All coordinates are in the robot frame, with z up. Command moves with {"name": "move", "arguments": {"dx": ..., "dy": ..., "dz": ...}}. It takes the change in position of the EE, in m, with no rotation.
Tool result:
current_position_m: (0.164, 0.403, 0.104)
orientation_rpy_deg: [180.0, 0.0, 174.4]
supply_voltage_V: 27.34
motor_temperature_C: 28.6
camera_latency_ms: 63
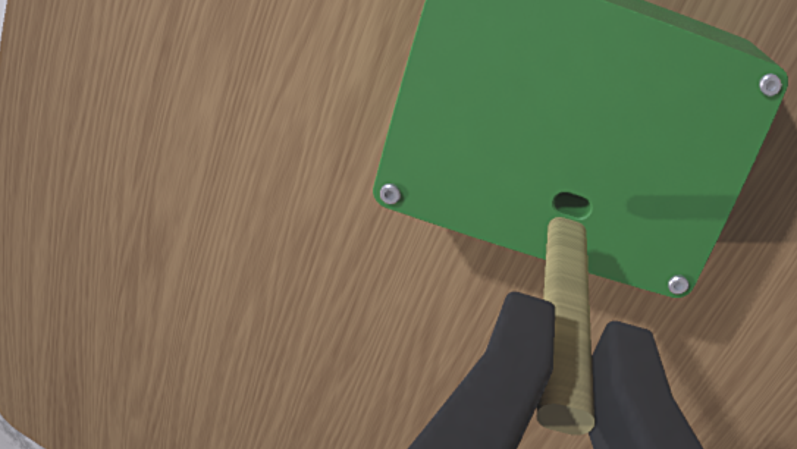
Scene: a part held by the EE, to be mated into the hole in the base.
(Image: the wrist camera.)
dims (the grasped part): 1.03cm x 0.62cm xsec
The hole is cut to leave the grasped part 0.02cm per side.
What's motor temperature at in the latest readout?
28.6 C
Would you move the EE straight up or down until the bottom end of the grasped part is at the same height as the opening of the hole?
{"name": "move", "arguments": {"dx": 0.000, "dy": 0.000, "dz": -0.014}}
